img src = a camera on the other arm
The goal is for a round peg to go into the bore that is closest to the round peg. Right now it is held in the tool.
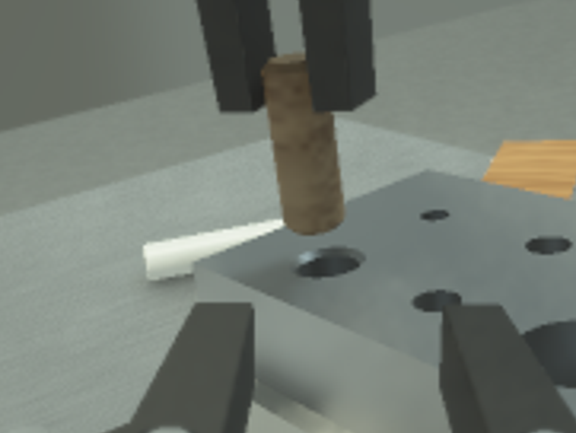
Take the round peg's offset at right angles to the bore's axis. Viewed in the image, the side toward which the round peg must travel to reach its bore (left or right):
Right

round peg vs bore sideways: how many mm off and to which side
2 mm, left
